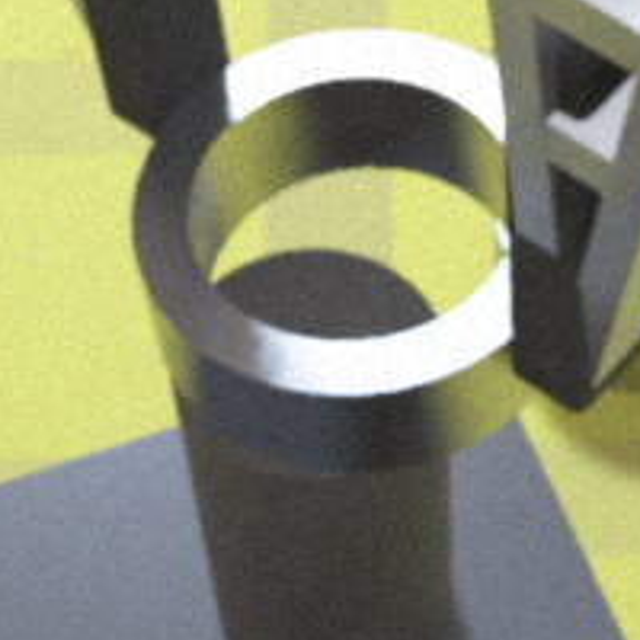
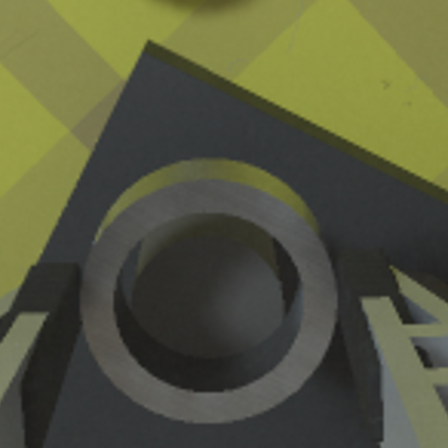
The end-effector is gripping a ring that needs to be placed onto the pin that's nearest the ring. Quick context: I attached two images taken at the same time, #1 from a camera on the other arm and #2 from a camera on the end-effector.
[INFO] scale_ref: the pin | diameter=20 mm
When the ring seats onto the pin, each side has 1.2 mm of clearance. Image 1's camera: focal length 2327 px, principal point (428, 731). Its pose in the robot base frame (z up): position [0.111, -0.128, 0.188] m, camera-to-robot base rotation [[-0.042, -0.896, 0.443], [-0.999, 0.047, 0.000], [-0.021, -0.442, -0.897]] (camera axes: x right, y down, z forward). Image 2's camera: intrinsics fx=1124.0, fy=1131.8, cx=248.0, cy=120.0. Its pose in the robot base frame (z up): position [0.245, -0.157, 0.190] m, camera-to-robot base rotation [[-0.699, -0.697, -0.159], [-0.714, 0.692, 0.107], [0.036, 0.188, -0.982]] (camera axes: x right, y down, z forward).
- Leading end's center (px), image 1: (365, 294)
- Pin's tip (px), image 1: (308, 360)
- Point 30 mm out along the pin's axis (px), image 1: (274, 67)
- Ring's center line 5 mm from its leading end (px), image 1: (359, 250)
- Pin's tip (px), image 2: (207, 310)
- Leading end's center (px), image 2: (210, 274)
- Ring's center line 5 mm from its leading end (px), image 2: (209, 288)
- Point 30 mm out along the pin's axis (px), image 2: (206, 413)
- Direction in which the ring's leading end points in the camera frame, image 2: [-0.02, -0.22, 0.98]
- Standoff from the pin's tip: 2.4 mm
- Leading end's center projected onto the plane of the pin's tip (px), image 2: (210, 268)
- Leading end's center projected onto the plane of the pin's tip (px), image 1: (366, 314)

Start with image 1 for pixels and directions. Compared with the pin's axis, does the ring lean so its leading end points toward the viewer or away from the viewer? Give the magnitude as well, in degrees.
0°

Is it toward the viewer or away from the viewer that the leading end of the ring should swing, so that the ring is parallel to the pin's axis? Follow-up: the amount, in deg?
0°

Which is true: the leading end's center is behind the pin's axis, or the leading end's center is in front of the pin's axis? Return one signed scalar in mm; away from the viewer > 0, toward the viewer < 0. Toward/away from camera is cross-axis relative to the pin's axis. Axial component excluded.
3.5

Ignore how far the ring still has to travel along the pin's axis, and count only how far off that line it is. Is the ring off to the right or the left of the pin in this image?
The right

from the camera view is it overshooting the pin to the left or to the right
to the right
